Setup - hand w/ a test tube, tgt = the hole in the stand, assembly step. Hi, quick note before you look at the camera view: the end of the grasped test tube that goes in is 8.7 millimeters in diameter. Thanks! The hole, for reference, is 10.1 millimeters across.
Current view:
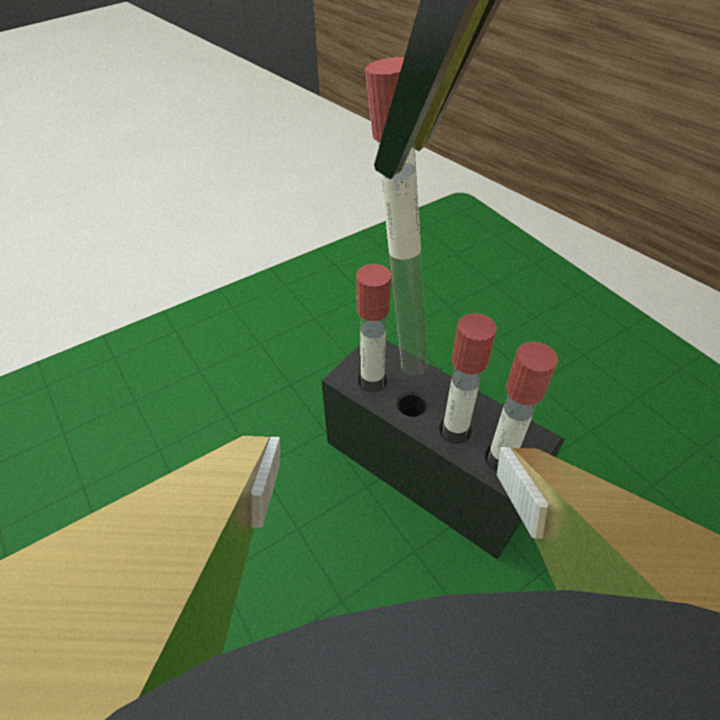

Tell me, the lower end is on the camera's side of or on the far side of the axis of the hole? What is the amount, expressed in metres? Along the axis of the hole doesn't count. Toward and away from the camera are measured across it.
0.0016 m to the camera's side

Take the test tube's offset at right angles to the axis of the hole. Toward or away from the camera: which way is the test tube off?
Toward the camera

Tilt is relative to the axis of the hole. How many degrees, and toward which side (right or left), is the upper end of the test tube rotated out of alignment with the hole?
7° to the left

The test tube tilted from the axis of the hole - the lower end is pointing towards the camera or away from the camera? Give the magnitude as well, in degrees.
3 degrees towards

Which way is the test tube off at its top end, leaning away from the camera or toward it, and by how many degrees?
Away from the camera, 3°
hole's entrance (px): (412, 404)
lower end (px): (414, 367)
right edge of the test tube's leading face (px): (426, 367)
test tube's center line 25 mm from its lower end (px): (409, 309)
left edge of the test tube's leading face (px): (402, 366)
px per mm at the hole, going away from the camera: 2.2
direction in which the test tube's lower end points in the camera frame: [0.13, 0.71, 0.69]
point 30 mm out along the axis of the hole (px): (417, 349)
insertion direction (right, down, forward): [0.01, 0.66, 0.75]

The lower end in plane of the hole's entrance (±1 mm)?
no
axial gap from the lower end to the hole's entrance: 0.0228 m
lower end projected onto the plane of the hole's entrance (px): (410, 407)
